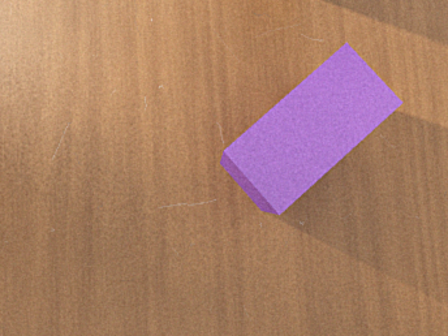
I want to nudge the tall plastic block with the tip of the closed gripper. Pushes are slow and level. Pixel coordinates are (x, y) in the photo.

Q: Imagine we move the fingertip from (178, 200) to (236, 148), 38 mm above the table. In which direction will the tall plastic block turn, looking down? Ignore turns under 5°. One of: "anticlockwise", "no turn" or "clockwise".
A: clockwise
